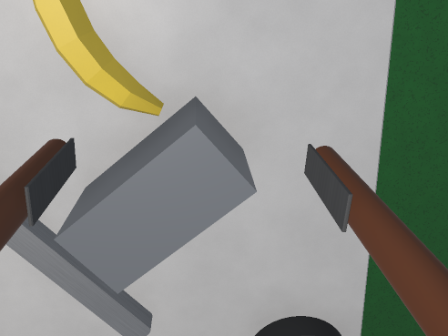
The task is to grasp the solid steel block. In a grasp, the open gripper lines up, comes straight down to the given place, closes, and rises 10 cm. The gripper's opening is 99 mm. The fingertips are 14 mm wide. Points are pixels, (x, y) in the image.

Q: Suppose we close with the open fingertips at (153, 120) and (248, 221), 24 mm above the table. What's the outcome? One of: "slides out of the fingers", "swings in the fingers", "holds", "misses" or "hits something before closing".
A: swings in the fingers
